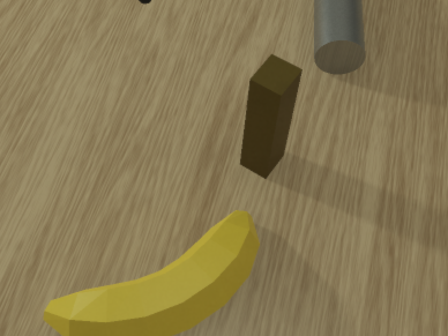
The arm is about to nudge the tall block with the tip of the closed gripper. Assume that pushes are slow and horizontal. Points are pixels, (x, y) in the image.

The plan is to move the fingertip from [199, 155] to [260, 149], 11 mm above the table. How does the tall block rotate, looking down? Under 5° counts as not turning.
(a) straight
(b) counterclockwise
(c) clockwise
b
